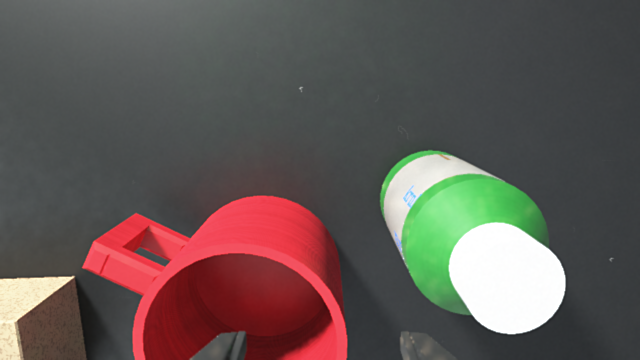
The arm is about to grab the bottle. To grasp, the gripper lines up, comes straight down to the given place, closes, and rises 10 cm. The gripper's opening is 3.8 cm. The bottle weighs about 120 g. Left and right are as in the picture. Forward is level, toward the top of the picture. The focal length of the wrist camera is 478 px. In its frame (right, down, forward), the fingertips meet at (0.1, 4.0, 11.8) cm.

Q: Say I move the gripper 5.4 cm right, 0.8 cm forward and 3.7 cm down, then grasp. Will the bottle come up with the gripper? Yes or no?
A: Yes

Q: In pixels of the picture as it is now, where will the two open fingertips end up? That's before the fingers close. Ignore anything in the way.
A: (432, 257) and (551, 257)
